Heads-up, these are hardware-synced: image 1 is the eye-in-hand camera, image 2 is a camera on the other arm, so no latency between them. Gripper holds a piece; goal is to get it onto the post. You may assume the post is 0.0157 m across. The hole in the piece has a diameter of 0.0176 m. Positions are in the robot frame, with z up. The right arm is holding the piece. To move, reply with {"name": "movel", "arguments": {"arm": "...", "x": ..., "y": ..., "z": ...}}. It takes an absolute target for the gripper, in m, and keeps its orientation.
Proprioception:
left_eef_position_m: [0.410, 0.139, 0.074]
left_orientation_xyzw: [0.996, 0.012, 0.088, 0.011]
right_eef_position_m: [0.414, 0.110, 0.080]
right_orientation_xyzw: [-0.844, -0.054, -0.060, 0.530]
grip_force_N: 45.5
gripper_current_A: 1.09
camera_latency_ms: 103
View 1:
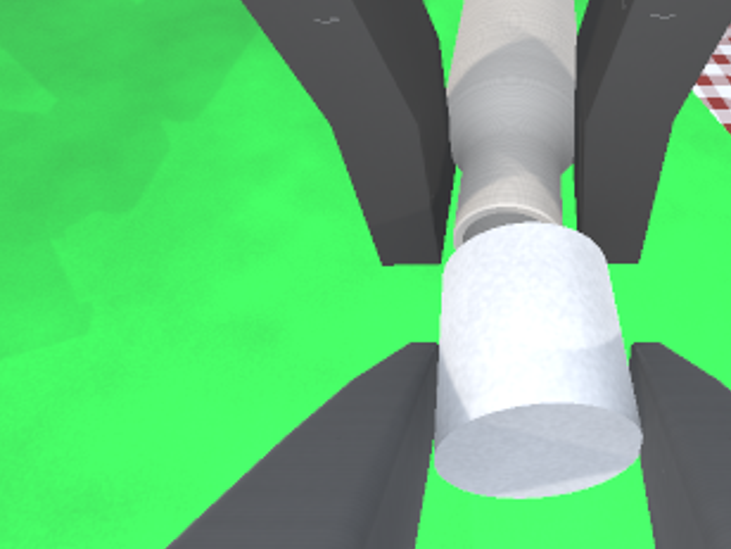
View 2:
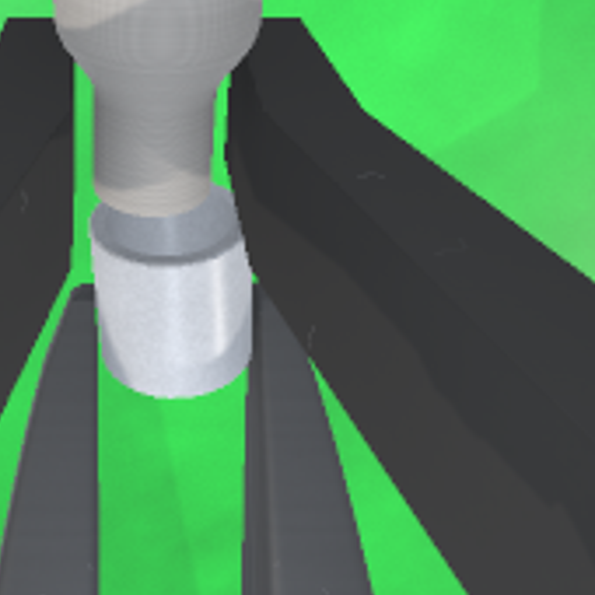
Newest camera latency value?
103 ms
